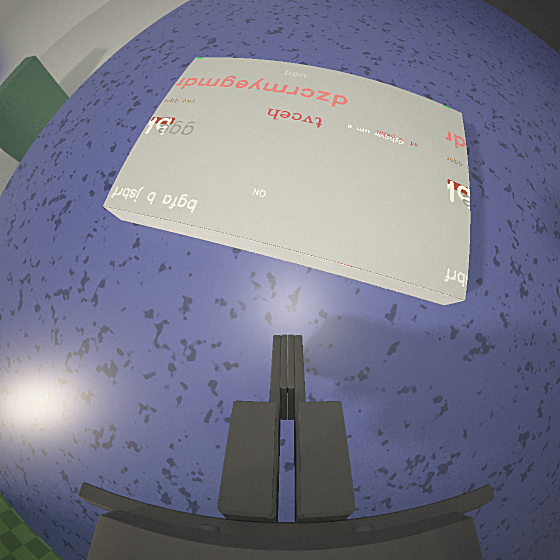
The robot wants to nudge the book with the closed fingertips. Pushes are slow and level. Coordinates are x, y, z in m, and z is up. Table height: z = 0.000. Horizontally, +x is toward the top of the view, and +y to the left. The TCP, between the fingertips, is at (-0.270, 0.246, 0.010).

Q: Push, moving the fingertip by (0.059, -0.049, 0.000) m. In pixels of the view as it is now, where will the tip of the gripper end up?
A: (386, 224)

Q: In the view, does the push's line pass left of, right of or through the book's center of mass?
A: Right of it

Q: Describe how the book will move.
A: It slides, and turns counterclockwise by about 20° (seen from above).
